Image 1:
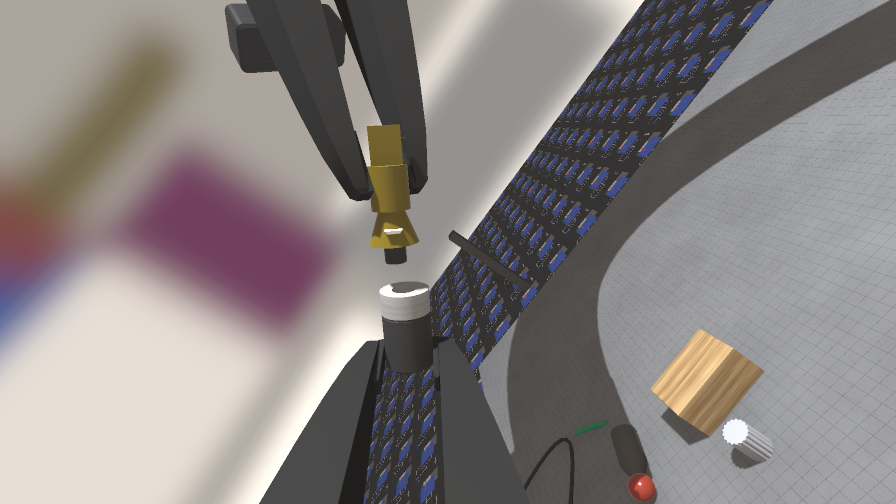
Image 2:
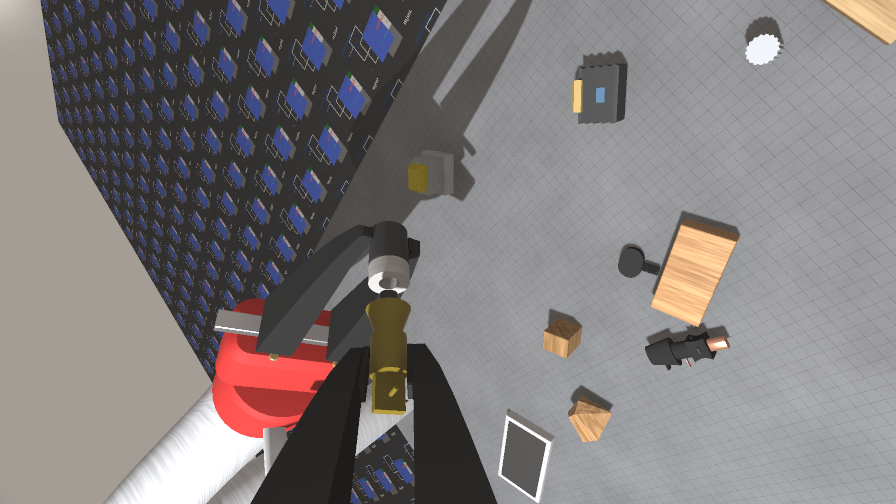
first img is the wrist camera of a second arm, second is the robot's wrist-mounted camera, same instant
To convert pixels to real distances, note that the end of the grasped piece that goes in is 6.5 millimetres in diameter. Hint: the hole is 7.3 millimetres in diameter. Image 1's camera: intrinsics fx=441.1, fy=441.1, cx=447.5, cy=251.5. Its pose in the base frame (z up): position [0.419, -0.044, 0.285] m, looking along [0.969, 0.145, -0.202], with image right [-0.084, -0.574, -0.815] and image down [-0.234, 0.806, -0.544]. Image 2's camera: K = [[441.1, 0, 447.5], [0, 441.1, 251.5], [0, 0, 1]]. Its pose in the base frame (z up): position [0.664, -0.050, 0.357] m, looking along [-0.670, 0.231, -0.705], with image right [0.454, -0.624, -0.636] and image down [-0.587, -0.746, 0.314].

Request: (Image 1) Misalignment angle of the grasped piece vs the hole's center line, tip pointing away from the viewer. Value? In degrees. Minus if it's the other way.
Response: 0
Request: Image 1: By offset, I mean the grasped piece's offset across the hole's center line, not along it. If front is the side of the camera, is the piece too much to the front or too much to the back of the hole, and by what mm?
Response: Too much to the back, 3.9 mm.
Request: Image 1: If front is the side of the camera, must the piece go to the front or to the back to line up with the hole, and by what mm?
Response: To the front, 3.9 mm.
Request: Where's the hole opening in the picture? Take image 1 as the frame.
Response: [404, 289]
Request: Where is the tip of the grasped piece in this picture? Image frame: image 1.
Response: [396, 261]
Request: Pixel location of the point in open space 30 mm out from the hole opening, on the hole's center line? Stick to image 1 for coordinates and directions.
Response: [395, 186]
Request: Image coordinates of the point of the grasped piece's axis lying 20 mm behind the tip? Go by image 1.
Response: [389, 194]
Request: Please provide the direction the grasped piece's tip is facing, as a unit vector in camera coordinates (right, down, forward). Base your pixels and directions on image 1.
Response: [0.06, 0.97, 0.24]
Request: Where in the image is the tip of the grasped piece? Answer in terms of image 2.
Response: [388, 294]
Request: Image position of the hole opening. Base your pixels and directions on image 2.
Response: [389, 283]
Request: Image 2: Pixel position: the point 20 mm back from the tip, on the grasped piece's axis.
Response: [388, 349]
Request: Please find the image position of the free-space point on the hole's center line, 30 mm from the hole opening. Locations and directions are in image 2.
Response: [390, 362]
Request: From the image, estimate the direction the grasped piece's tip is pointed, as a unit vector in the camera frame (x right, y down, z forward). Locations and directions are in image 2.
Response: [-0.09, -0.78, 0.62]
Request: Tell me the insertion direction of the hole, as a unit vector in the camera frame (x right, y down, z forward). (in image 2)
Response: [-0.09, -0.78, 0.62]
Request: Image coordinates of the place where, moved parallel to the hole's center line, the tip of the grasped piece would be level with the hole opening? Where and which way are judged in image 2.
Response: [388, 276]
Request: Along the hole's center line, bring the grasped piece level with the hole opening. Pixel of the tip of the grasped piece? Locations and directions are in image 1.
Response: [398, 285]
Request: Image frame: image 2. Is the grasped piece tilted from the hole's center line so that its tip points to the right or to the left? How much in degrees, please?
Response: 0°
